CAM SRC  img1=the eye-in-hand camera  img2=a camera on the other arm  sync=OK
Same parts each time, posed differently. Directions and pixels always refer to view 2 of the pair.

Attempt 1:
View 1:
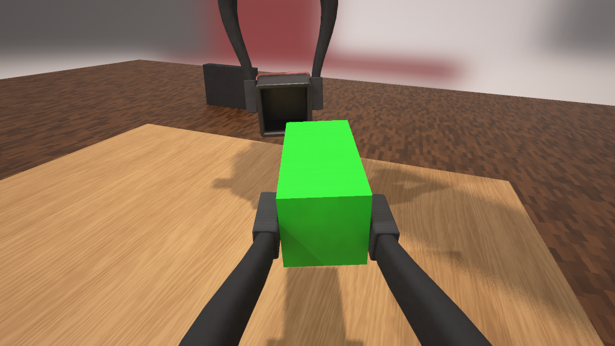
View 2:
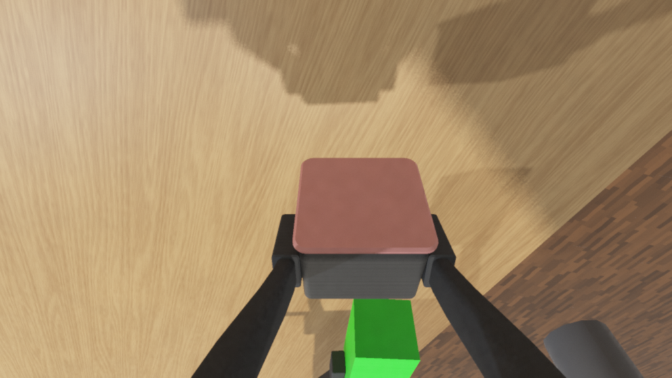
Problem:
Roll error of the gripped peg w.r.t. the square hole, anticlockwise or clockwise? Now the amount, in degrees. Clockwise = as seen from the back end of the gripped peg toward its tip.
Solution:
1 degree anticlockwise

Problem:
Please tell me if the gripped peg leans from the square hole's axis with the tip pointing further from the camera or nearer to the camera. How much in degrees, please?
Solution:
1 degree further

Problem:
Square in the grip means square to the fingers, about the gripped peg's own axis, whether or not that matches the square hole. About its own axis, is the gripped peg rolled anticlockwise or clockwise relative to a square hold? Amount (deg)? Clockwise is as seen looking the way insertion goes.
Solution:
4 degrees anticlockwise
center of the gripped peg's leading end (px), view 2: (384, 326)
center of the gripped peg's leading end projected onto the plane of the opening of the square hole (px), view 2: (401, 253)
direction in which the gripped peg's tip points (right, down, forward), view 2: [0.06, -0.72, -0.69]

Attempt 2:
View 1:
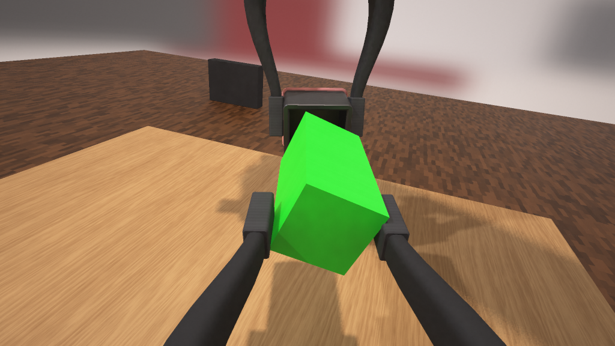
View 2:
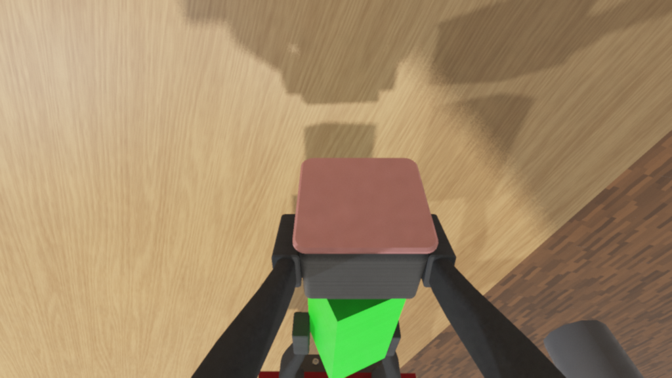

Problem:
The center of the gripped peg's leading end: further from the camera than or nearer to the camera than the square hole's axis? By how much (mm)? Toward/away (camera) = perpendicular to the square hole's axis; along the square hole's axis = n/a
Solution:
0 mm

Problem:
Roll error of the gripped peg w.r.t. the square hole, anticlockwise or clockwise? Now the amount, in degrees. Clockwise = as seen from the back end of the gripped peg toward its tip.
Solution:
24 degrees clockwise

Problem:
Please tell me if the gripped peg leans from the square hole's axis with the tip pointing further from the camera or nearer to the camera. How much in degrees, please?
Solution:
1 degree further

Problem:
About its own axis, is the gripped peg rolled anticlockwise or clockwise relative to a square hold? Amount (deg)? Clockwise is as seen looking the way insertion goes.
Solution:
24 degrees clockwise
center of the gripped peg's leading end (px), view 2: (356, 273)
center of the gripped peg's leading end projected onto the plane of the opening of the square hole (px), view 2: (357, 252)
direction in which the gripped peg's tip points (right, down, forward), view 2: [0.04, -0.73, -0.69]

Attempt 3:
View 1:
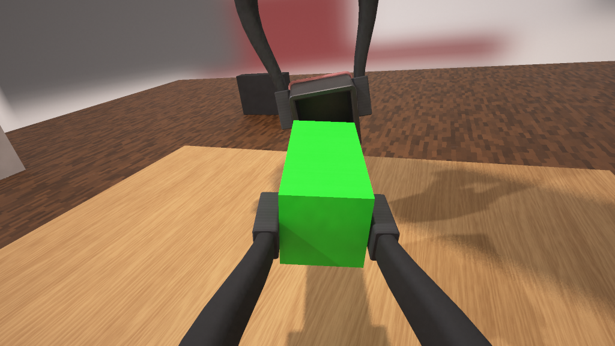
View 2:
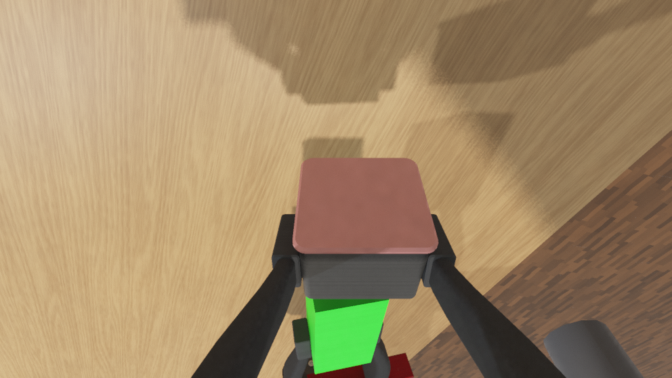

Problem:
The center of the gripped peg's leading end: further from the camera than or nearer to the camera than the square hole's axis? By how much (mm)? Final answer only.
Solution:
5 mm further

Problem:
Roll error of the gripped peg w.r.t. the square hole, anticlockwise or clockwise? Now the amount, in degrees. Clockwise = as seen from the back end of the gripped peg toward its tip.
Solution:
12 degrees clockwise

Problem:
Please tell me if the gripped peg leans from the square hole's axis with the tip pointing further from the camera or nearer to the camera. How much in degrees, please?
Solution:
1 degree further

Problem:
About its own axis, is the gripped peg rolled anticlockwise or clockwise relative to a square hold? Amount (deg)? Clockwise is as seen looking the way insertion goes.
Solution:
0 degrees
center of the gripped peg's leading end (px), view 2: (344, 273)
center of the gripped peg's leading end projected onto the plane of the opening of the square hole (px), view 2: (345, 241)
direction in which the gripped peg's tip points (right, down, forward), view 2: [0.04, -0.73, -0.68]

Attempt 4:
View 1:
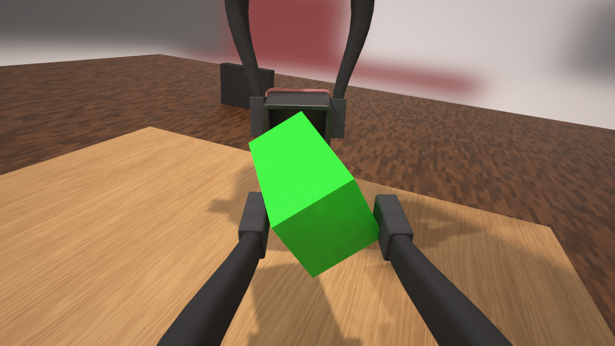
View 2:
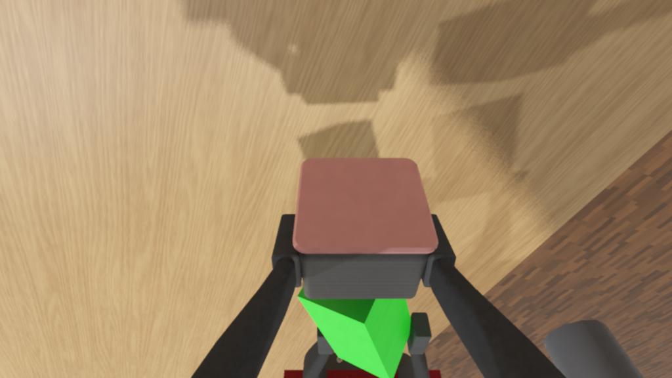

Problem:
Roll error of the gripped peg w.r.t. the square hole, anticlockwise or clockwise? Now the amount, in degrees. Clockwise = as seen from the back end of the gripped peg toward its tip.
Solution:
29 degrees anticlockwise

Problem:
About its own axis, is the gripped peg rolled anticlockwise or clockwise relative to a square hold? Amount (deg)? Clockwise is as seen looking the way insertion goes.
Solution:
29 degrees anticlockwise
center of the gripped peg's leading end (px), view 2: (346, 275)
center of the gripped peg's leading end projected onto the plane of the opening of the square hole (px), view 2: (347, 252)
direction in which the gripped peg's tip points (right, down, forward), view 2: [-0.26, -0.70, -0.67]
